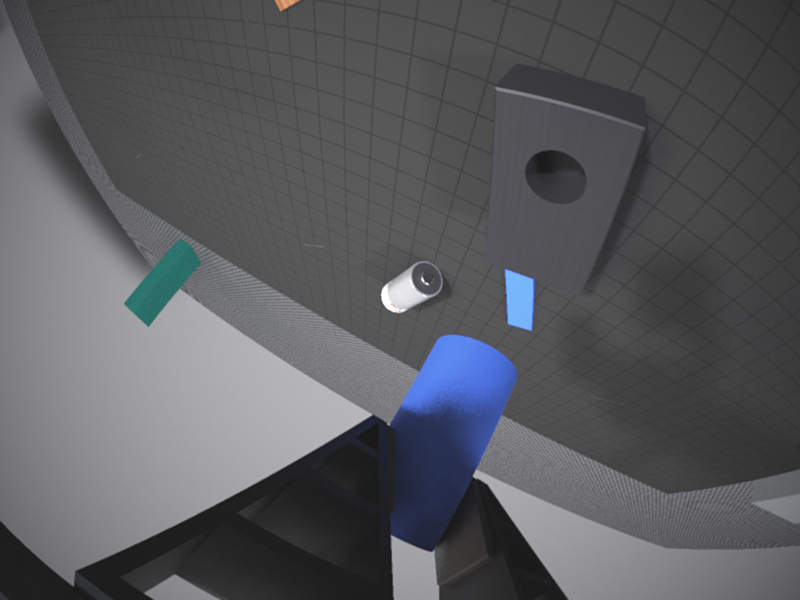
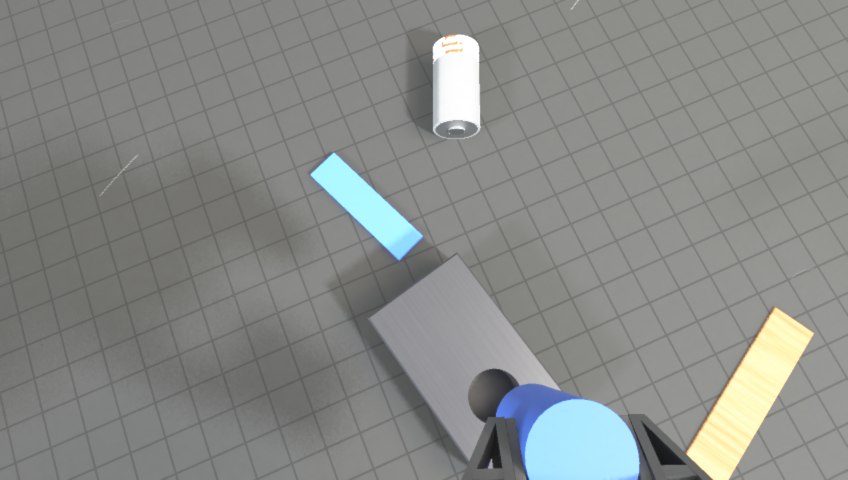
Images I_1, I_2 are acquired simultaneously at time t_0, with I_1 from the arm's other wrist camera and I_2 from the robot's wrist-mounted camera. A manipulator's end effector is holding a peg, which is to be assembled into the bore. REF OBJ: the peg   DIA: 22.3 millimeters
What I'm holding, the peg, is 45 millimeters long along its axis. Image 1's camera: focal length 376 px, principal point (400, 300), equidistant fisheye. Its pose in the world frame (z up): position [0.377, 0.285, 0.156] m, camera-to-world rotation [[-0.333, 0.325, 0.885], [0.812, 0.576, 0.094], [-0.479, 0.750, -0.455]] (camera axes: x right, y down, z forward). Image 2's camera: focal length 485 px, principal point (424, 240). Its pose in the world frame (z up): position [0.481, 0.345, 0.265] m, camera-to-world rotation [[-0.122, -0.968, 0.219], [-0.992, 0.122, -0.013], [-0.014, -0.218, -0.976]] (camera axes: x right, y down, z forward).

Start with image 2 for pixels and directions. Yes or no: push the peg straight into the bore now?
Yes. It's lined up and straight, so guide it straight in.
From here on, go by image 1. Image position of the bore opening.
(555, 178)
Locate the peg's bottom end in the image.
(475, 362)
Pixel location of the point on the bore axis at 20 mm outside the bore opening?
(543, 209)
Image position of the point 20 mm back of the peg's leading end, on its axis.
(440, 432)
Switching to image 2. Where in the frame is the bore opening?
(495, 396)
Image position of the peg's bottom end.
(534, 423)
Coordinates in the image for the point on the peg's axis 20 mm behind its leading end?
(551, 436)
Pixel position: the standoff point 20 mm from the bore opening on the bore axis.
(501, 401)
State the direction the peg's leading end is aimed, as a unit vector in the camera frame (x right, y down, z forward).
[0.01, 0.22, 0.98]
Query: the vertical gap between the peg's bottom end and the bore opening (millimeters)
82.3
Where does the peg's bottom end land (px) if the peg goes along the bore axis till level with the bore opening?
(496, 396)
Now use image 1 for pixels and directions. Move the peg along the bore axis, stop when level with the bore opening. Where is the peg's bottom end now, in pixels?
(554, 177)
